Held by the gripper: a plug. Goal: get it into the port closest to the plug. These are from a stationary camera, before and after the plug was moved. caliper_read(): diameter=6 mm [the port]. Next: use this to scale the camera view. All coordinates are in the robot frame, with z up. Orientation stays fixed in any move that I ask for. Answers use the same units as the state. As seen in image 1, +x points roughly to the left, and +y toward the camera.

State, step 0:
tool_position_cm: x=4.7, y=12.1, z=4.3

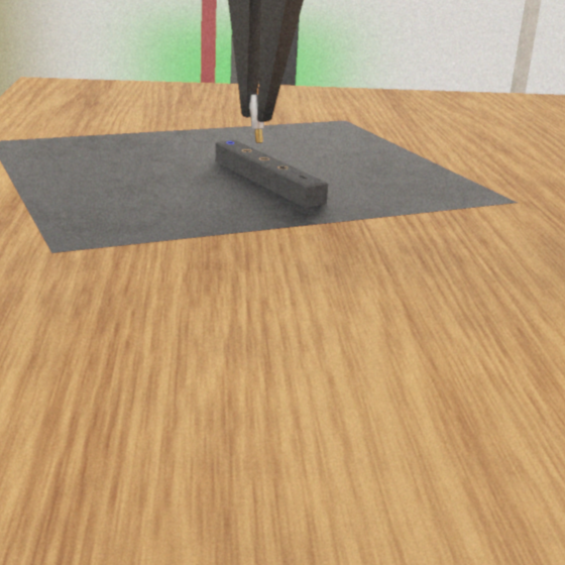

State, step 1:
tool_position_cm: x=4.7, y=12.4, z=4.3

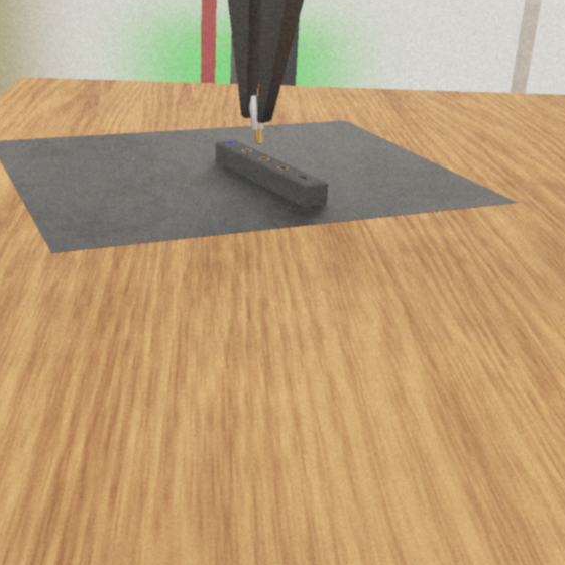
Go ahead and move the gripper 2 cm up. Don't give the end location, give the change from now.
x=0.0, y=0.0, z=2.0
